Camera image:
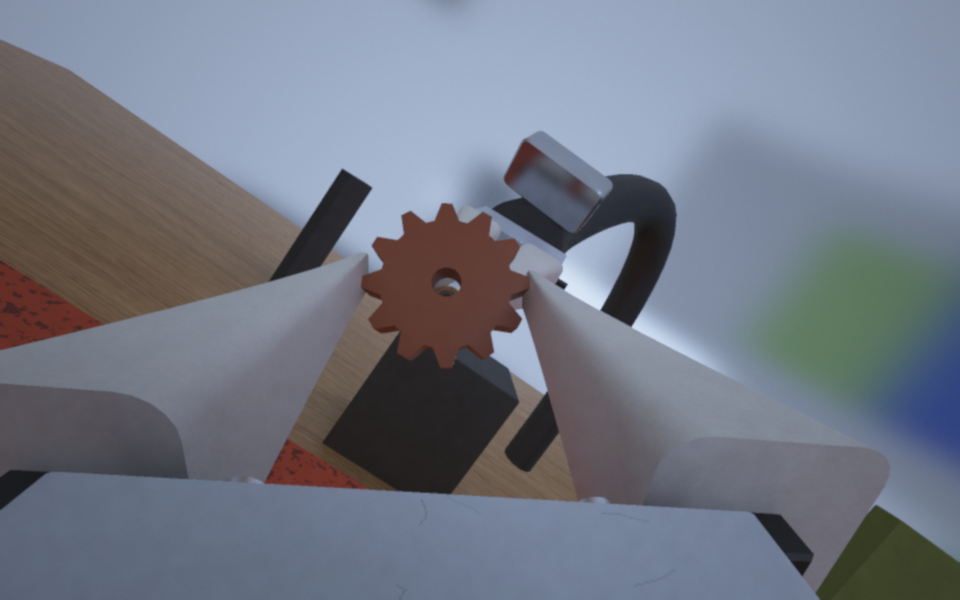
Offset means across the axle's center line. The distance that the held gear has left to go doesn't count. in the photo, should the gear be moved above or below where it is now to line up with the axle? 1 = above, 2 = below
2
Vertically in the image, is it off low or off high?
High
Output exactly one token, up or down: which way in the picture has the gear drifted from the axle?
up
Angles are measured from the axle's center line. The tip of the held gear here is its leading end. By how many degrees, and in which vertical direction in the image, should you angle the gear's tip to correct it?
9° up
